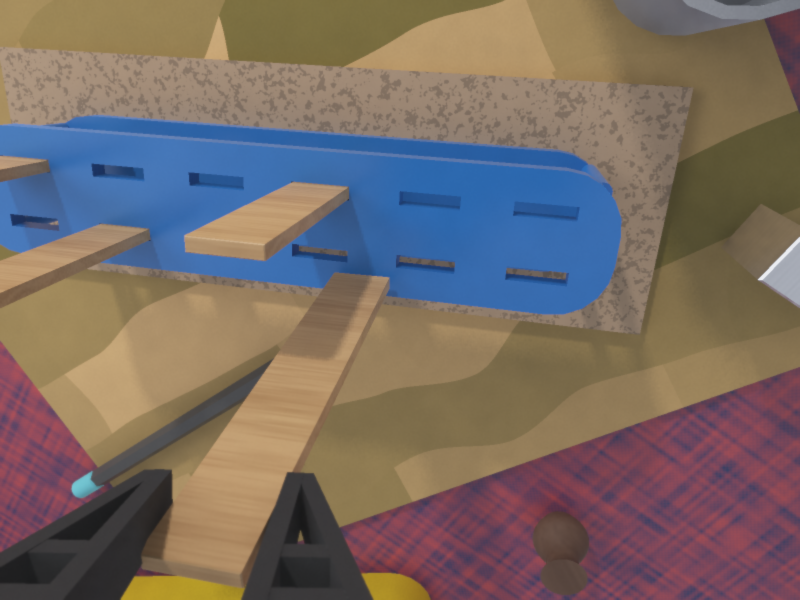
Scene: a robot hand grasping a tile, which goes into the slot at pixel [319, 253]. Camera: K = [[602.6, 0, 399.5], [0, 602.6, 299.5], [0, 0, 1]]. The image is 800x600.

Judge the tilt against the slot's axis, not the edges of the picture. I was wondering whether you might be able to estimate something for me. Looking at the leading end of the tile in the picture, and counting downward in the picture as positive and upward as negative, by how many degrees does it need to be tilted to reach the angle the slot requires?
+7°
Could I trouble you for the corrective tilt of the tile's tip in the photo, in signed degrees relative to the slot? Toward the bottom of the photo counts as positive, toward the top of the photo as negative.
+7°
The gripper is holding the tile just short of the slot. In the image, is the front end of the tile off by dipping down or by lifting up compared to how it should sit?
up
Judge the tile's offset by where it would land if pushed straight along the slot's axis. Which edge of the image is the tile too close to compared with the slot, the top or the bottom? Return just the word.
bottom
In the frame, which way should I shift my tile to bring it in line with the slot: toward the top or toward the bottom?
top
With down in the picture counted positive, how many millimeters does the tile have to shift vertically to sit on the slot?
-6 mm
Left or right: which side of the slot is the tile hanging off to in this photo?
right
